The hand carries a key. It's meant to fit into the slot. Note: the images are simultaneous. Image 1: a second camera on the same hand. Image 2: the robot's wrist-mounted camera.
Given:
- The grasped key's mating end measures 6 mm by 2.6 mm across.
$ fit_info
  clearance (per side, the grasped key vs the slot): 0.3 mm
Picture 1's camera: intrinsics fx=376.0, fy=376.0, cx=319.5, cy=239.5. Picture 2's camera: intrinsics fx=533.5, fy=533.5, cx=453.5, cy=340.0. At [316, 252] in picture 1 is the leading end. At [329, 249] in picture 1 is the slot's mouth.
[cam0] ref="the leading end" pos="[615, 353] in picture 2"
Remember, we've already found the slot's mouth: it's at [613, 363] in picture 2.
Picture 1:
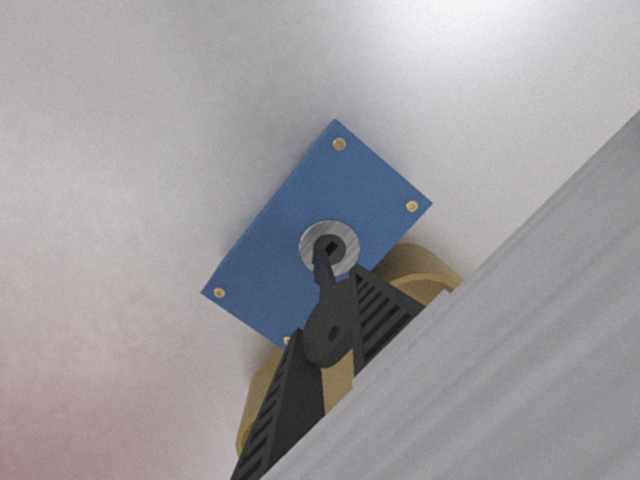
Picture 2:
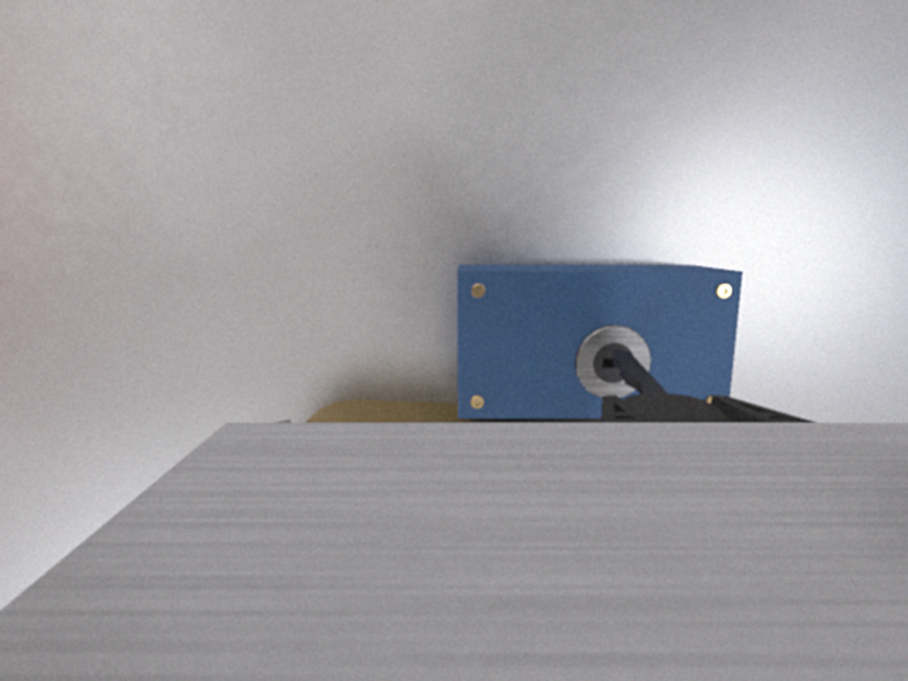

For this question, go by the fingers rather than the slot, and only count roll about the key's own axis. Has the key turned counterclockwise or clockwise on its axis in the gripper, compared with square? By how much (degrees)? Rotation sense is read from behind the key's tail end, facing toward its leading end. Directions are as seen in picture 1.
0°
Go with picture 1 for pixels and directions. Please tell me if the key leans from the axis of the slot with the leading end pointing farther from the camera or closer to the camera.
closer
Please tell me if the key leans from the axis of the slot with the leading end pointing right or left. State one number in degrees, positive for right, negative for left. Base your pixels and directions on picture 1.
-7
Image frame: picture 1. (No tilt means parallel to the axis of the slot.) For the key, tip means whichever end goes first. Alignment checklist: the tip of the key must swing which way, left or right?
right
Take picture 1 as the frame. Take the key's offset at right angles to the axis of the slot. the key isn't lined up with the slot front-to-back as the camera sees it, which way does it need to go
back, away from the camera
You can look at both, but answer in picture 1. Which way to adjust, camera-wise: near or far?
Far.
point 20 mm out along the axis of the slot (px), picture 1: [331, 272]
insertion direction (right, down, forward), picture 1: [0.00, -0.32, 0.95]
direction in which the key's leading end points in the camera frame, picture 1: [-0.12, -0.39, 0.91]
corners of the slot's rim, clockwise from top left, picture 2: [602, 357], [625, 357], [624, 368], [602, 368]
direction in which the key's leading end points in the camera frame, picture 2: [-0.01, -0.33, 0.94]
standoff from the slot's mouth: 6.6 mm
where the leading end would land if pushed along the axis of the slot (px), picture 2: [609, 348]
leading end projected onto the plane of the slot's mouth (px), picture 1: [317, 245]
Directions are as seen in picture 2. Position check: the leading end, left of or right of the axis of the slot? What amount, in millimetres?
left, 1.6 mm
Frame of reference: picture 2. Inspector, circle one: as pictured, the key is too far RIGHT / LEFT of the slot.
Left
